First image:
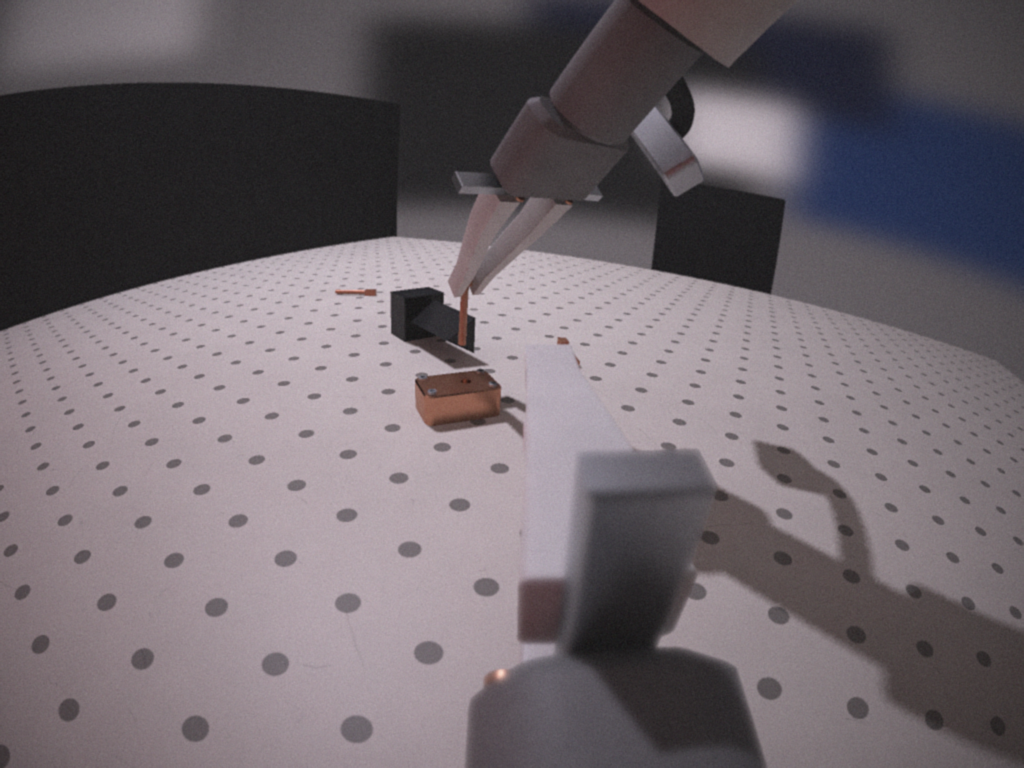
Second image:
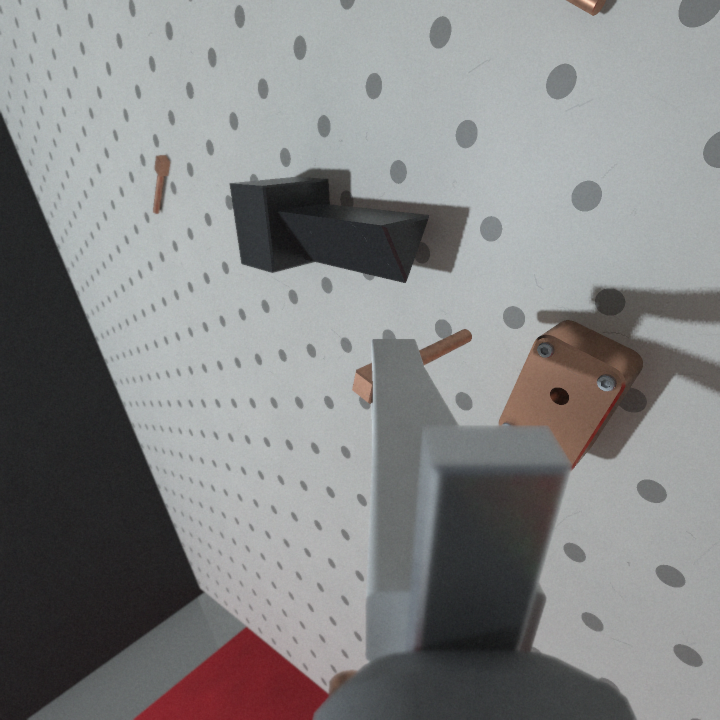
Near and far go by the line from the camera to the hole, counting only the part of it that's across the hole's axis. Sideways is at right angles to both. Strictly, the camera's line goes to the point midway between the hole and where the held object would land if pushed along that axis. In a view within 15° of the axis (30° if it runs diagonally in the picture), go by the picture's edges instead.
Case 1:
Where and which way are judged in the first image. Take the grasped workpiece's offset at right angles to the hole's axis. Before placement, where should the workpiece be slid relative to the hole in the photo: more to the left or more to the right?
It should be slid more to the right.
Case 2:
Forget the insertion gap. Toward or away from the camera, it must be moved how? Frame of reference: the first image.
Toward the camera
